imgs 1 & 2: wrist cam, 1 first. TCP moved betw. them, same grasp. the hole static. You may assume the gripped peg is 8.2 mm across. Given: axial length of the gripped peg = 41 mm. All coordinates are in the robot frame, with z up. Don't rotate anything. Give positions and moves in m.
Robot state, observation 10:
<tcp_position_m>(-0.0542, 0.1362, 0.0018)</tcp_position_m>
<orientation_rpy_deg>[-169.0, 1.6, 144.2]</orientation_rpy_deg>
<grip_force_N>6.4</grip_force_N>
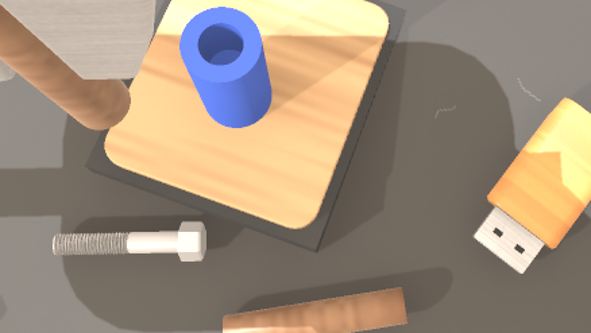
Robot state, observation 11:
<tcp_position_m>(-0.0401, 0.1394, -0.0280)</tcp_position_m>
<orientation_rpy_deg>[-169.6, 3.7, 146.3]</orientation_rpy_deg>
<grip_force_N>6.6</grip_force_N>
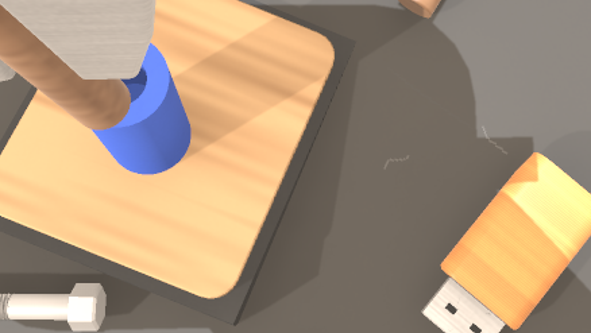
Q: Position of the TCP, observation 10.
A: (-0.0542, 0.1362, 0.0018)
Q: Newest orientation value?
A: [-169.6, 3.7, 146.3]
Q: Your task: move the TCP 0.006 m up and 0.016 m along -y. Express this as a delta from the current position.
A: (0.0000, -0.0160, 0.0060)
